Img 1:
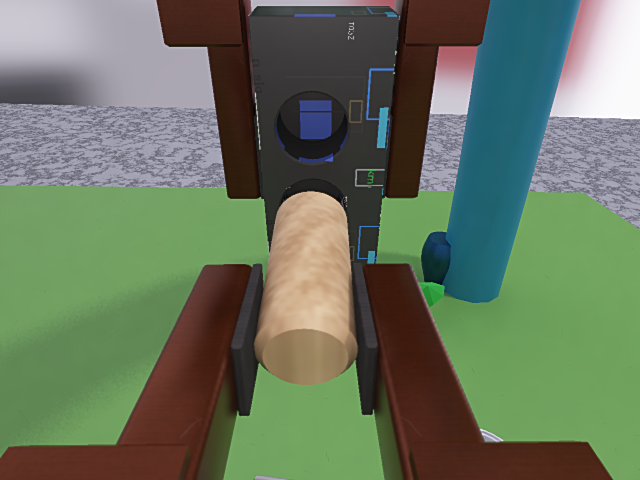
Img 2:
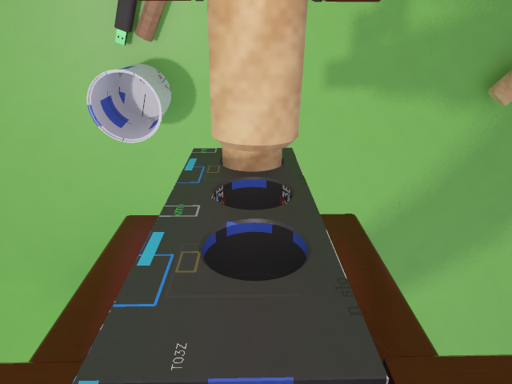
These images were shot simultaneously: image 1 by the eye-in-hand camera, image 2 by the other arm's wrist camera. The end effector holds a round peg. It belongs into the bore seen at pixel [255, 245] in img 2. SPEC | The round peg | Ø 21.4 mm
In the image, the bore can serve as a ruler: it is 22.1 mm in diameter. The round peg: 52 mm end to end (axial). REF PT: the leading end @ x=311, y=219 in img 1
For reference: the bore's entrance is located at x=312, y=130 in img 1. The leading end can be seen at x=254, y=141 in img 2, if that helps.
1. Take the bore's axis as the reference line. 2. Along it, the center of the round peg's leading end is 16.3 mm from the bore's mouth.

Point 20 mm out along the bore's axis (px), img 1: x=311, y=157
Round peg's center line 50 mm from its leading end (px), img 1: x=305, y=349
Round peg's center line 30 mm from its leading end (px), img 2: x=257, y=5
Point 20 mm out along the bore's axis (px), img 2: x=255, y=153
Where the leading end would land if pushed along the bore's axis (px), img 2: x=254, y=200
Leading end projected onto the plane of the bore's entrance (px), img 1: x=311, y=193
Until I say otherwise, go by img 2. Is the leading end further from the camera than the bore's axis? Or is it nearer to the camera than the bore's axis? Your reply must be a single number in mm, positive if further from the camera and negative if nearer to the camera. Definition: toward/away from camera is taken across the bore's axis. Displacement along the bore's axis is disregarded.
22
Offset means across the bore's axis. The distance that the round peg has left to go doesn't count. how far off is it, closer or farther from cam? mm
farther, 22 mm
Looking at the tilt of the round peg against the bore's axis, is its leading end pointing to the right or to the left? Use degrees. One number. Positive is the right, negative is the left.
-0.9
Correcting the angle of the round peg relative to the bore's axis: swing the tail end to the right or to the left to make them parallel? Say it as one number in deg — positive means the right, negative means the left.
-0.9
